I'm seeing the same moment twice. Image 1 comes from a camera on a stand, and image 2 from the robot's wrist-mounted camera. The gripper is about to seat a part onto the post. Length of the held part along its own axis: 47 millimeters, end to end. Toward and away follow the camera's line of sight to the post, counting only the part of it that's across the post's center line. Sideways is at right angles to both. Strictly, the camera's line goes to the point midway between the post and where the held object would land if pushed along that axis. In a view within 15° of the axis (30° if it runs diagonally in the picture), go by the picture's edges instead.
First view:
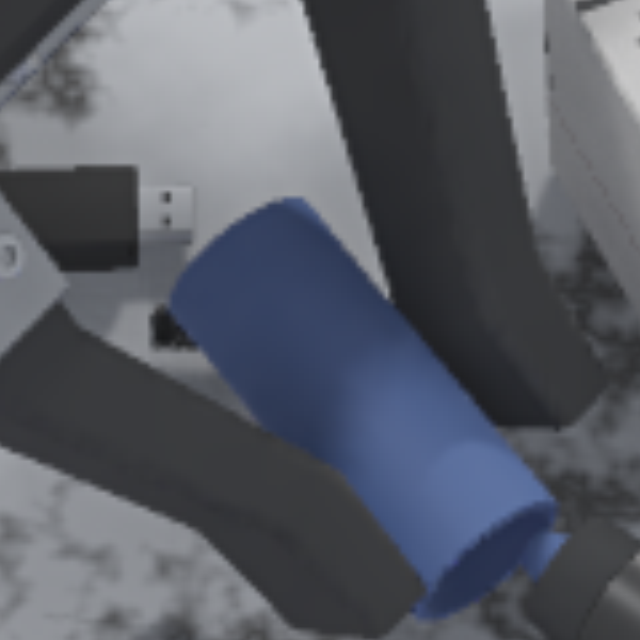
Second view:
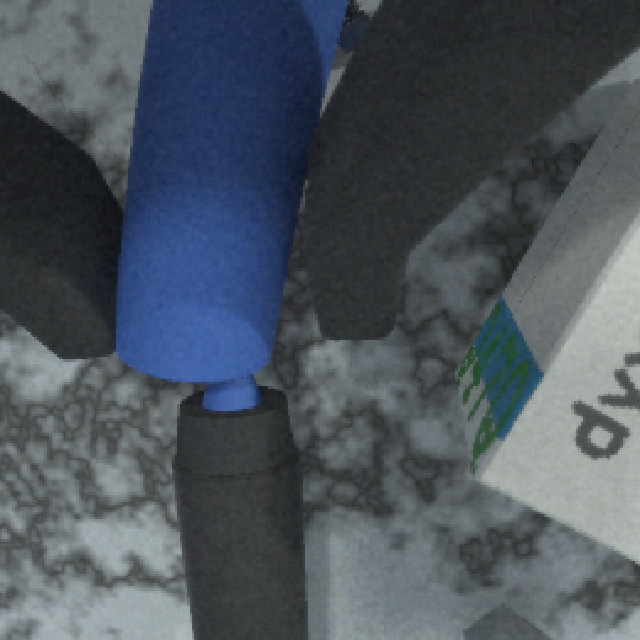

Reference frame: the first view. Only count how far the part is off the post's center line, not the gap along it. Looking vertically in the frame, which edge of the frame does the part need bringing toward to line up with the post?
The top edge
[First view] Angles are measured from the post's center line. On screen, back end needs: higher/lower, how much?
Lower, 15°
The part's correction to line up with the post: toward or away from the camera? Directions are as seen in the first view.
Away
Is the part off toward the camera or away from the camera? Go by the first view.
toward the camera
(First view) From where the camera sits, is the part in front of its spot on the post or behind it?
in front
